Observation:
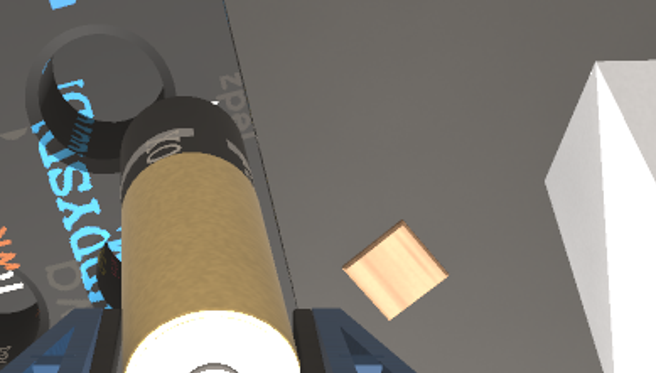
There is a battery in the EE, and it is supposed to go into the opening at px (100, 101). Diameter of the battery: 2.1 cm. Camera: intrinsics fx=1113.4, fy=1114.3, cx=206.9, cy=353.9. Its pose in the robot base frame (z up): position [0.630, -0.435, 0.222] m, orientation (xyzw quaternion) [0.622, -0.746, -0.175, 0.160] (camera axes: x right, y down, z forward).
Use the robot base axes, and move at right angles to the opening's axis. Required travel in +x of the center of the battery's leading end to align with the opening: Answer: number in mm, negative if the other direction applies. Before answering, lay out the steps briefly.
Move right ≈ -14.7 mm, along [-0.31, -0.95, 0.00]
Move away from the camera ≈ -5.9 mm, along [-0.95, 0.31, 0.00]
x: -14.7 × -0.31 + -5.9 × -0.95 = 10.2 mm
=> 10.2

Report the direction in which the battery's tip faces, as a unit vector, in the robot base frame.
[0.10, 0.03, -0.99]

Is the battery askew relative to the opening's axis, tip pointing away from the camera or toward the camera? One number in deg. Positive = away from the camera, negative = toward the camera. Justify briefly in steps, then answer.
Tip at (182, 155)
50 mm back along its center line: (201, 302)
If it were straight, that would be at (183, 272)
The difference has a component of 28.6 px away from the camera
At about 7.04 px/mm, that's 28.6 / 7.04 = 4.1 mm
Its back end leans asin(4.1 / 50) = 5° that way, so its tip points toward the camera
=> -5

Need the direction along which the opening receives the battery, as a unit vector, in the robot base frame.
[0.00, 0.00, -1.00]

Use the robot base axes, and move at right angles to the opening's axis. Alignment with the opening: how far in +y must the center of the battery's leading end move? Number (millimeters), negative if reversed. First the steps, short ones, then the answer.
Move right ≈ -14.7 mm, along [-0.31, -0.95, 0.00]
Move away from the camera ≈ -5.9 mm, along [-0.95, 0.31, 0.00]
y: -14.7 × -0.95 + -5.9 × 0.31 = 12.1 mm
=> 12.1

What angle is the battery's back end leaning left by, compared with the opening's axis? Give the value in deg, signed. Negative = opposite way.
-3

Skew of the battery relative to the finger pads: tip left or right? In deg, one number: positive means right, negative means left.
-4

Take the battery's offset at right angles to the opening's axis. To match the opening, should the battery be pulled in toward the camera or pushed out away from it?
Pulled in

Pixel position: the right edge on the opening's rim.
(164, 109)

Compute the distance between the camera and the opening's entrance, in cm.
19.5 cm

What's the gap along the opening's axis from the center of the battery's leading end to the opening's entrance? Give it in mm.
5.4 mm

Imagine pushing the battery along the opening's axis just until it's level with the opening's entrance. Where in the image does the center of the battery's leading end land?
(182, 145)

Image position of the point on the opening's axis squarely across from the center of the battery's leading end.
(98, 110)
